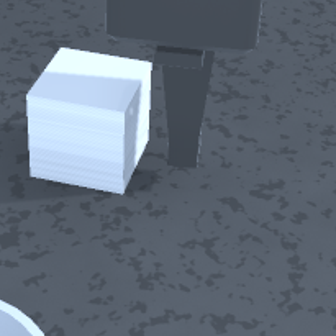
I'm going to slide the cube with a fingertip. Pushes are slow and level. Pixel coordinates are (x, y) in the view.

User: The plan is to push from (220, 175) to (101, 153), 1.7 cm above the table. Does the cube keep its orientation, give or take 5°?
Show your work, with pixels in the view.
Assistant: In the view, it goes mostly left.
The center of mass is at (91, 119). Projected to the push's height, it's at (91, 131).
The push's line passes below the center of mass.
Pushing left, below the center of mass, turns it clockwise.
Answer: No
